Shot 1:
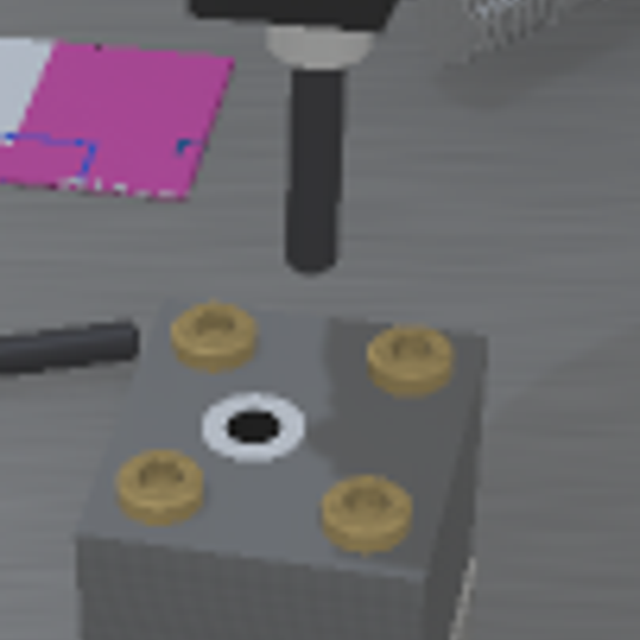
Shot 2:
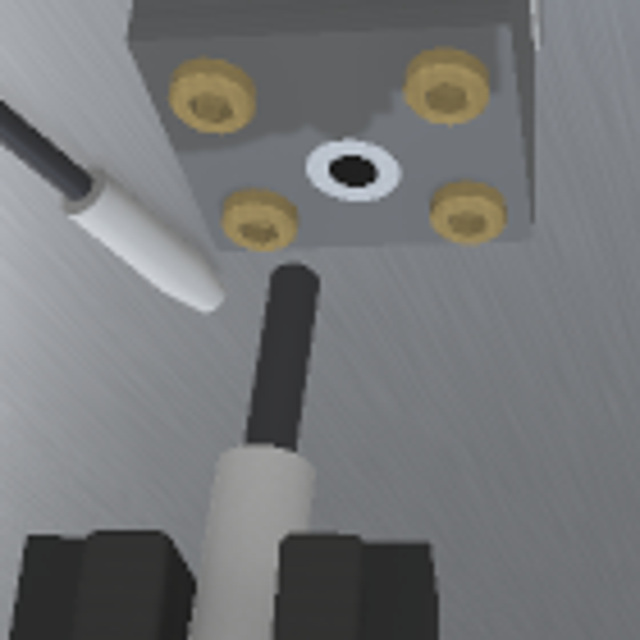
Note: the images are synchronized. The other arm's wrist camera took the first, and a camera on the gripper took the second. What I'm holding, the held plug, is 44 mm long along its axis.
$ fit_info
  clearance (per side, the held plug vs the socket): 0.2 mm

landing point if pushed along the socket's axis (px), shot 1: (308, 408)
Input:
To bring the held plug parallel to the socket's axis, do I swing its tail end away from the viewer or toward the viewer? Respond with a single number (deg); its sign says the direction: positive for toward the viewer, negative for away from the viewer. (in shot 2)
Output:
0
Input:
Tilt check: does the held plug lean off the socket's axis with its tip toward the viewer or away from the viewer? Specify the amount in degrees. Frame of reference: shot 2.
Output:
0°
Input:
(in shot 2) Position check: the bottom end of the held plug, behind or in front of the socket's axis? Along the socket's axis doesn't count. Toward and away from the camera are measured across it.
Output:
in front
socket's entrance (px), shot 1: (253, 427)
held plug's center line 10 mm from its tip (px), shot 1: (315, 145)
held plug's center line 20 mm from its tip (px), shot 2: (263, 492)
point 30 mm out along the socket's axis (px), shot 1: (253, 84)
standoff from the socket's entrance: 13.4 mm
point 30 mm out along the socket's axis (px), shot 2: (328, 475)
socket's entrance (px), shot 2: (353, 171)
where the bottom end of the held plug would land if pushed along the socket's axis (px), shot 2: (309, 143)
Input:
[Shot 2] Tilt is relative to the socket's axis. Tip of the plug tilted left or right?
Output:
Right
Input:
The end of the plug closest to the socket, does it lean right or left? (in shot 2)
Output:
It leans right.
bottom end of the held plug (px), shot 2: (296, 273)
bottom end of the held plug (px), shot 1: (310, 264)
